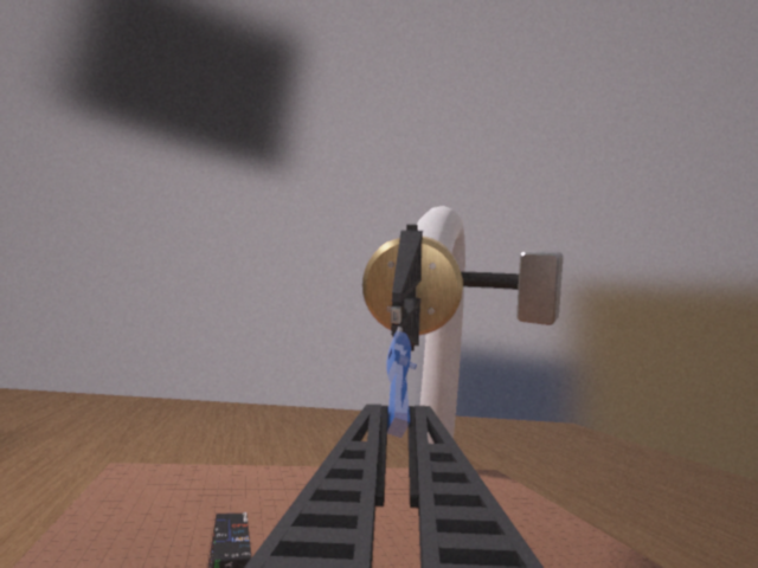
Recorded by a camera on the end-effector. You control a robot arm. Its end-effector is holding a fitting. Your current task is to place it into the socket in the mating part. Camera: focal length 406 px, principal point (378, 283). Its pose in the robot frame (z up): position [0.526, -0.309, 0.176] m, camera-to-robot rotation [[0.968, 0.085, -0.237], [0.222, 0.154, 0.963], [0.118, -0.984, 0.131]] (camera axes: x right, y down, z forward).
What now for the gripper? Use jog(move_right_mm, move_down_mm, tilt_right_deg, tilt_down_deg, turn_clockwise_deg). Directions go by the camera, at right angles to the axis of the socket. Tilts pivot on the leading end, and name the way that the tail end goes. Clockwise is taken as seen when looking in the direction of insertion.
jog(-4.7, -1.5, -6, -15, -21)

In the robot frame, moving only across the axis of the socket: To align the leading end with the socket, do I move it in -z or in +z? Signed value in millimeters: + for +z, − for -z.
1

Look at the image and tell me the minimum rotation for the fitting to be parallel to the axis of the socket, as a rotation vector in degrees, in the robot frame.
[-14, 1, -7]

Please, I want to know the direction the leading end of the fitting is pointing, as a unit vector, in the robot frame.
[-0.20, 0.84, 0.51]

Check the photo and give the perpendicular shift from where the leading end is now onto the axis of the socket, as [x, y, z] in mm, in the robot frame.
[-4.8, -0.7, 1.1]

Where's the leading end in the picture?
(399, 330)

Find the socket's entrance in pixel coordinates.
(395, 316)

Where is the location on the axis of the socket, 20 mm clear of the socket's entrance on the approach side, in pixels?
(389, 325)

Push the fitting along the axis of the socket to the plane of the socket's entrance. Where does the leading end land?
(404, 319)
